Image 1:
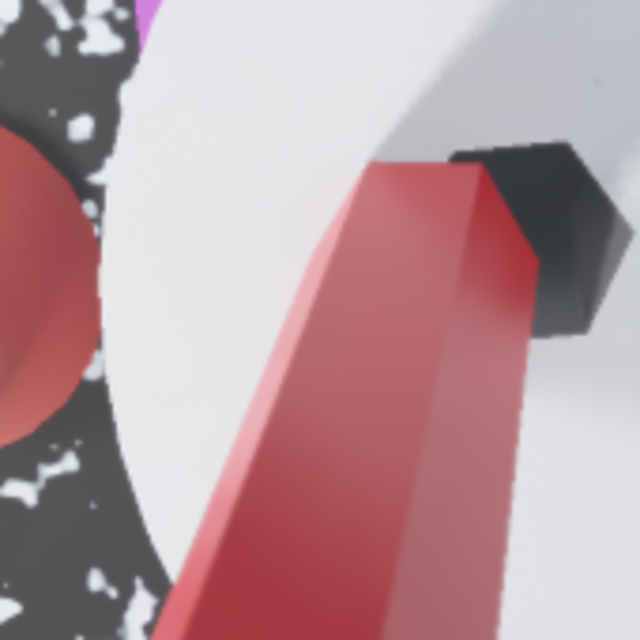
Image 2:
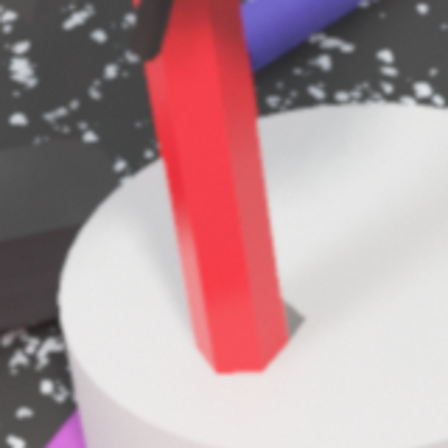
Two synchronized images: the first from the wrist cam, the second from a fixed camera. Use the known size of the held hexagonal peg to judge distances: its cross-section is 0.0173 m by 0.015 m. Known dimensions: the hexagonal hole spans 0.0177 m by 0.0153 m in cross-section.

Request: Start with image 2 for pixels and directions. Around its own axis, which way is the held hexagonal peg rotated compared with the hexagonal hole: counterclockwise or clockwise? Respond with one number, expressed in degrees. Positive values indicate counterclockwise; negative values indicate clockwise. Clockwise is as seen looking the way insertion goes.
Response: -6
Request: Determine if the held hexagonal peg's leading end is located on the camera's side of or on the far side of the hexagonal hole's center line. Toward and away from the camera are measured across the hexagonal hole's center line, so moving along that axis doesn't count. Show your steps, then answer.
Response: Image 2: tip at (241, 345), hexagonal hole at (259, 324)
Image 1: tip at (424, 257), hexagonal hole at (519, 243)
Let g be the gap along the axis, d the offset away from image 2's camera, and s the offset to the right in image 2
s ≈ -3.8 mm
In image 2 it looks -3.4 mm out along the axis: 0.78 g + 0.63 d = -3.4
In image 1 it looks -7.4 mm across the axis (right is positive): 0.84 d + 0.55 s = -7.4
Solving: g = 0.7 mm, d = -6.3 mm
Answer: camera's side
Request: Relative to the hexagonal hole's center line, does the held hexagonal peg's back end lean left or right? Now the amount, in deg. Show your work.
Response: Tip at (241, 345)
50 mm back along its center line: (208, 135)
If it were straight, that would be at (210, 123)
The difference has a component of 3.1 px left
At about 5.83 px/mm, that's 3.1 / 5.83 = 0.5 mm
Its back end leans asin(0.5 / 50) = 1° that way, so its tip points right
Answer: left, 1 degree
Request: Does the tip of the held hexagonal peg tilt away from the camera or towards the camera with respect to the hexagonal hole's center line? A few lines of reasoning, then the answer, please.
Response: Tip at (241, 345)
50 mm back along its center line: (208, 135)
If it were straight, that would be at (210, 123)
The difference has a component of 11.6 px towards the camera
At about 3.3 px/mm, that's 11.6 / 3.3 = 3.5 mm
Its back end leans asin(3.5 / 50) = 4° that way, so its tip points away from the camera
Answer: away
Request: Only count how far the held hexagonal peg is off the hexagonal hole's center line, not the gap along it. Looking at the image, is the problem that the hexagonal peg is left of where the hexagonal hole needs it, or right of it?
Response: It's left of it.
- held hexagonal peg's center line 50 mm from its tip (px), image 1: (353, 527)
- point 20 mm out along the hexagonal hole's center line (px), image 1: (526, 320)
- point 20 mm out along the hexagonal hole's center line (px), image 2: (248, 239)
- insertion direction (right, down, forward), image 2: [0.11, 0.79, 0.60]
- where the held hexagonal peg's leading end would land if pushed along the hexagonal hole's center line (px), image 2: (242, 348)
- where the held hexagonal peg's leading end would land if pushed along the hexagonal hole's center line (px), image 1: (424, 254)
